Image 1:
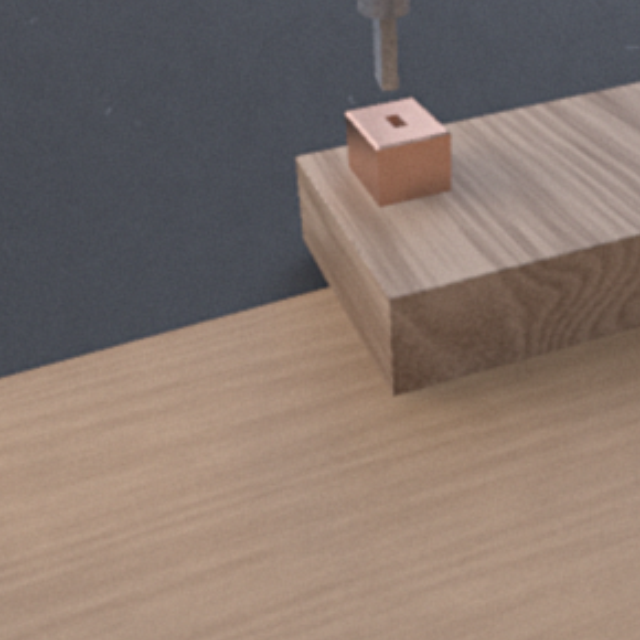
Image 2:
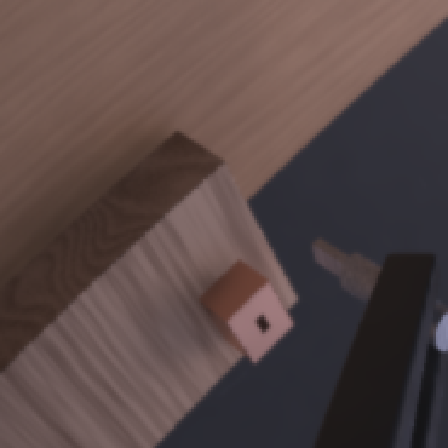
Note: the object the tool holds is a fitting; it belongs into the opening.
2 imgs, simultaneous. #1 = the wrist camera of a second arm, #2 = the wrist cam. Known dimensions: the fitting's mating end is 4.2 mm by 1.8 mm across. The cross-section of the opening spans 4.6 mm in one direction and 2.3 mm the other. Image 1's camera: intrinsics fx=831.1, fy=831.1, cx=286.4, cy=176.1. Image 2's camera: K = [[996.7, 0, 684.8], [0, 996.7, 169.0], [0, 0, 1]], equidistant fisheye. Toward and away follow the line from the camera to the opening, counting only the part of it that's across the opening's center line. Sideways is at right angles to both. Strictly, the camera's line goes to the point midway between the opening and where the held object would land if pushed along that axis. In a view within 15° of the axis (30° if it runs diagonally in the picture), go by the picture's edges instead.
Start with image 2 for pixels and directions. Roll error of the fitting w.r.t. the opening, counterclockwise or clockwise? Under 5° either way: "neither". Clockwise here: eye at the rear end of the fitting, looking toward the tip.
Clockwise

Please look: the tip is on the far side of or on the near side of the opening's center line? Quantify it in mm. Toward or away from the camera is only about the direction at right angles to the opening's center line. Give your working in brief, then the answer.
Image 2: tip at (317, 249), opening at (262, 323)
Image 1: tip at (386, 83), opening at (396, 121)
Let g be the gap along the axis, d the offset away from image 2's camera, and s the offset downward in image 2
s ≈ -16.9 mm
In image 2 it looks 0.3 mm out along the axis: 0.76 g + 0.65 d + 0.04 s = 0.3
In image 1 it looks -1.0 mm across the axis (right is positive): -0.64 d + 0.77 s = -1.0
Solving: g = 17.3 mm, d = -18.8 mm
=> 18.8 mm to the near side

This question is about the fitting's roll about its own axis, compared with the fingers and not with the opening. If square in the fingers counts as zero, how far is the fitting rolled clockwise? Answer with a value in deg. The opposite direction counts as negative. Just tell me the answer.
0
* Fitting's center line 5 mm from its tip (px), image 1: (385, 43)
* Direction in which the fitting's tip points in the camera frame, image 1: [0.09, 0.87, 0.49]
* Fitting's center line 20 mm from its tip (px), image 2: (398, 300)
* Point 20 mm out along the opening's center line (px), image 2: (329, 372)
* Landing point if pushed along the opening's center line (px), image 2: (257, 210)
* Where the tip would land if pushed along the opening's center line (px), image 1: (390, 207)

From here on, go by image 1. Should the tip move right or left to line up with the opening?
Right

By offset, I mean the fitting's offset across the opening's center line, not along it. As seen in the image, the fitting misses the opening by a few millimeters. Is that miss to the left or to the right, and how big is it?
To the left, 1.1 mm
